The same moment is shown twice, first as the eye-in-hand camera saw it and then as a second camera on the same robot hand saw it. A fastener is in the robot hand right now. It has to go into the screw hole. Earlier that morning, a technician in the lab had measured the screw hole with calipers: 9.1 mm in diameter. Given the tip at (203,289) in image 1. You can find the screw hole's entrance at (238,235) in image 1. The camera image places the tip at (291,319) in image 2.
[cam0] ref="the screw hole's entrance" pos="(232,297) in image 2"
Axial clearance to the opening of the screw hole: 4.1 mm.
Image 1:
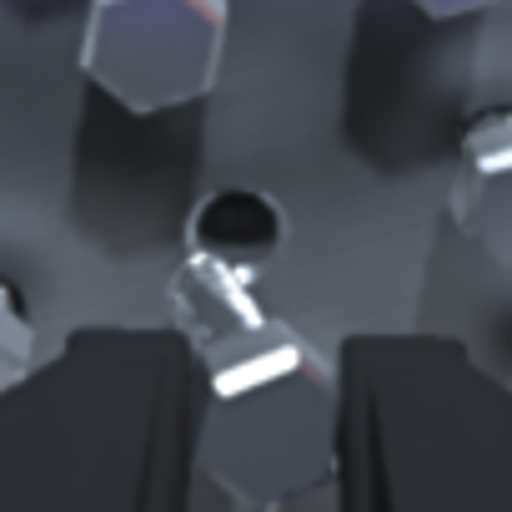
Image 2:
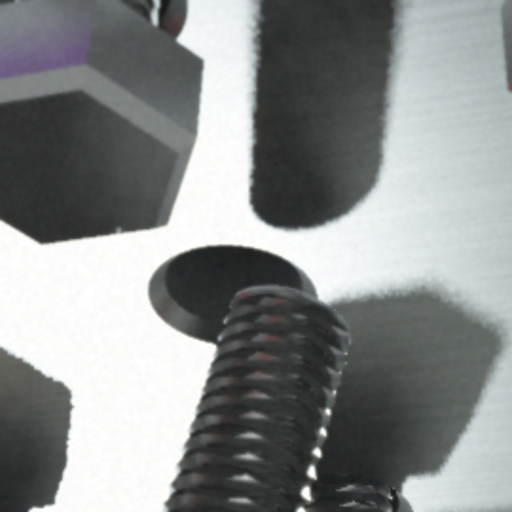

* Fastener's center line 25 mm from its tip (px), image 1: (272,427)
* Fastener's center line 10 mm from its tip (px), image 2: (247,464)
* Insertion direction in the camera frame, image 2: [0.10, -0.68, 0.72]
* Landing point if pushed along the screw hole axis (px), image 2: (292,265)
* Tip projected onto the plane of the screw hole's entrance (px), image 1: (202,267)
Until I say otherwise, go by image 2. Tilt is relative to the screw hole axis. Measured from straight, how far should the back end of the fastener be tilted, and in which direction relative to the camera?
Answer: 5°, toward the camera
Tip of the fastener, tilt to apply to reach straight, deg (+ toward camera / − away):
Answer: -5°
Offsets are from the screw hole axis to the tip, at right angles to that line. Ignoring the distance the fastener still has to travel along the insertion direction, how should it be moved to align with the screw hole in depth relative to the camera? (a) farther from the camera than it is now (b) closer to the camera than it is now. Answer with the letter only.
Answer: a
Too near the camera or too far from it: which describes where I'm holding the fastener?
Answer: Too near the camera.
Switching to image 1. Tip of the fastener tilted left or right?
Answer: Left
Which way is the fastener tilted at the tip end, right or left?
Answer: Left
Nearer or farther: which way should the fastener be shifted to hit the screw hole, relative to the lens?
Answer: Nearer
